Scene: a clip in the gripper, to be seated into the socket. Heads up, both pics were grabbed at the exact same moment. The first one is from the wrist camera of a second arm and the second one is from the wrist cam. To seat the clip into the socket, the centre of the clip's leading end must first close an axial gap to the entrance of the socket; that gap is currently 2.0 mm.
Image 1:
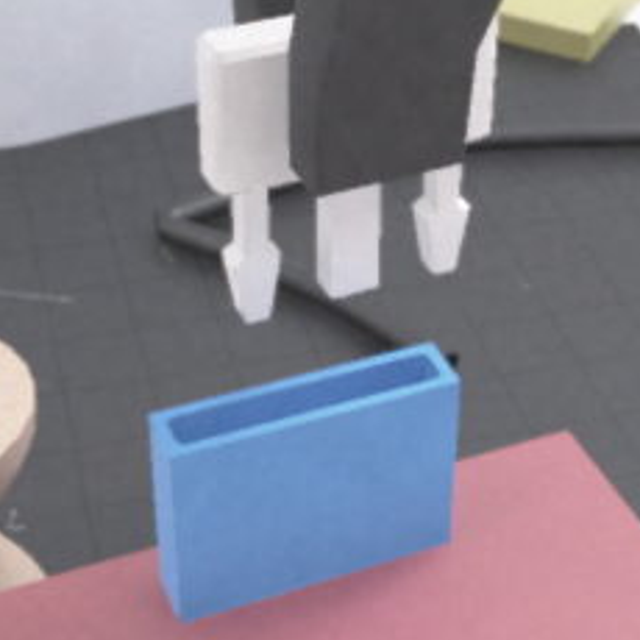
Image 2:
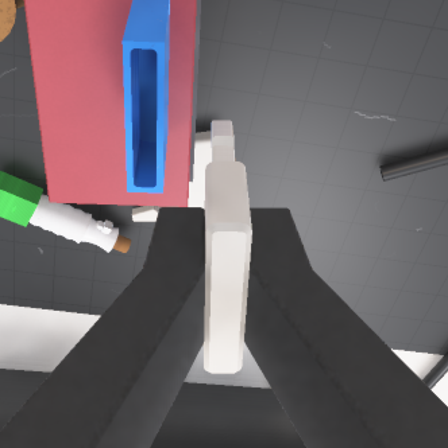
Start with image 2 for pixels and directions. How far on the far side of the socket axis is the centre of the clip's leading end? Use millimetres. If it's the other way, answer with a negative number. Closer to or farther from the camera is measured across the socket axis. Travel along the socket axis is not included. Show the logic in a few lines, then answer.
Image 2: leading end at (219, 178), socket at (144, 123)
Image 1: leading end at (347, 286), socket at (307, 397)
Let g be the gap along the axis, d the offset away from image 2's camera, and s the offset to the right in image 2
s ≈ 17.4 mm
In image 2 it looks 9.8 mm out along the axis: 0.51 g + 0.85 d - 0.11 s = 9.8
In image 1 it looks 14.7 mm out along the axis: 0.77 g + 0.23 d + 0.59 s = 14.7
Solving: g = 2.0 mm, d = 12.6 mm
=> 12.6
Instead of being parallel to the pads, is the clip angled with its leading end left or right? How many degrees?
0°
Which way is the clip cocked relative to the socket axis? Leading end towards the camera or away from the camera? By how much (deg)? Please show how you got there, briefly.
If it were straight, the clip would be seen about 35° from end-on
It's seen about 35° from end-on
Its tail end leans 35 - 35 = 0°
=> 0°
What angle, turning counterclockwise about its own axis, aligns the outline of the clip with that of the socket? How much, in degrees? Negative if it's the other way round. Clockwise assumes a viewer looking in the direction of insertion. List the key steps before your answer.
Across its leading end, its midline runs from (210, 178) to (229, 178)
Matched to the socket, that would run from (210, 177) to (229, 178)
So it's rolled about 2° counterclockwise
=> -2
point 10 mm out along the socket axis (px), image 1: (306, 333)
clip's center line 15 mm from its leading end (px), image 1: (348, 191)
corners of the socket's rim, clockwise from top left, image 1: (164, 419), (425, 352), (443, 376), (178, 446)
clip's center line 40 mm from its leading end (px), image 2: (225, 308)
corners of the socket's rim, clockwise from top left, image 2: (130, 48), (157, 49), (156, 187), (133, 187)
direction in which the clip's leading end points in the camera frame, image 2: [-0.01, -0.59, 0.81]
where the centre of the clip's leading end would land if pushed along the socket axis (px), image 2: (219, 173)
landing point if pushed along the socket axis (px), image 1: (347, 298)
